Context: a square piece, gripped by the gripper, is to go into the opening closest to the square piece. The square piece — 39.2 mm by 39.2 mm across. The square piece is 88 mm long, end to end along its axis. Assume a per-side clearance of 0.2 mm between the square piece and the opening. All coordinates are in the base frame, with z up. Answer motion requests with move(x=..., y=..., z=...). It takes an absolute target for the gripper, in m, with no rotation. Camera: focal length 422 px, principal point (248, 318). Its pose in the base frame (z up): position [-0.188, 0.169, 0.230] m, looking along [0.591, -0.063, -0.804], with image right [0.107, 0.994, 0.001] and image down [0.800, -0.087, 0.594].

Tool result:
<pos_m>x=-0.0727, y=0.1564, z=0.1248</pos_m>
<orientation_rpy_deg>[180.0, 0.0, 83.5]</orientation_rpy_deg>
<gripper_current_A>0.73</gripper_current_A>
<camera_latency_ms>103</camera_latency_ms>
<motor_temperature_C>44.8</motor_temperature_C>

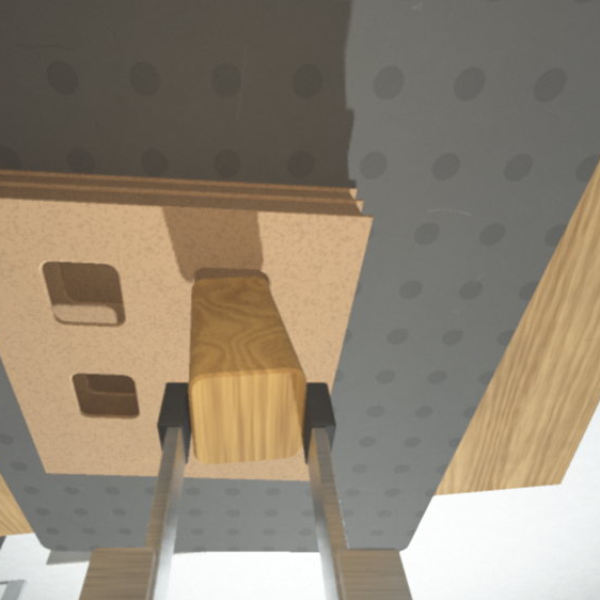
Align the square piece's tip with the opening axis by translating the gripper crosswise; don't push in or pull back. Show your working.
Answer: Now at x=-0.0727, y=0.1564, z=0.1248
Move by x=0.0000, y=-0.0001, z=0.0000
x: -0.0727 + 0.0000 = -0.0727
y: 0.1564 - 0.0001 = 0.1563
z: 0.1248 + 0.0000 = 0.1248
So: move(x=-0.0727, y=0.1563, z=0.1248)

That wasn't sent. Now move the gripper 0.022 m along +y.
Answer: move(x=-0.0727, y=0.1784, z=0.1248)
